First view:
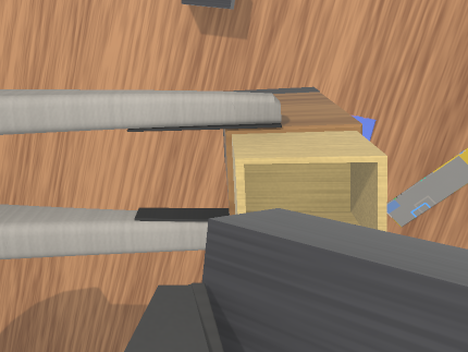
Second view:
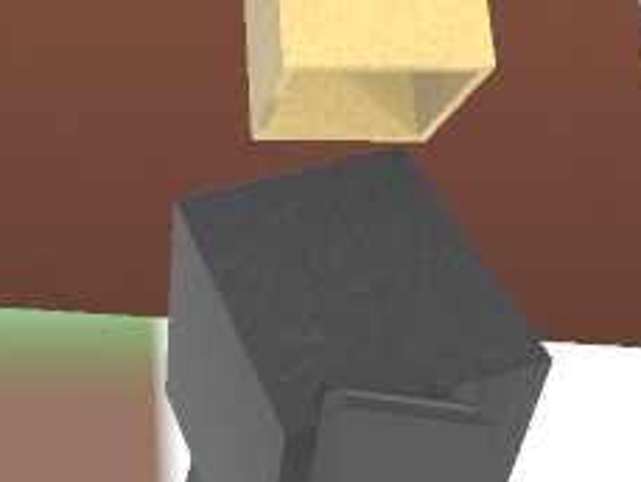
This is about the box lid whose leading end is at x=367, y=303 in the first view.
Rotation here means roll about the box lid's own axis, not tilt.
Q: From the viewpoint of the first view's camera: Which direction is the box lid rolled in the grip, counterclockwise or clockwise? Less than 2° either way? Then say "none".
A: Clockwise
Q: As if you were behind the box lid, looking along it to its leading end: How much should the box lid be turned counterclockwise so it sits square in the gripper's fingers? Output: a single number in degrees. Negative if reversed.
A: +10
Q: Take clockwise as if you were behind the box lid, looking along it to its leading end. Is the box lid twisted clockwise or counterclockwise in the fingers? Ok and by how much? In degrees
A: Clockwise, 10°
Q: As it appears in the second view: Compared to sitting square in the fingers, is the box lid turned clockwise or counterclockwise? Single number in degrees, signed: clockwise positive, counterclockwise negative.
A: +10
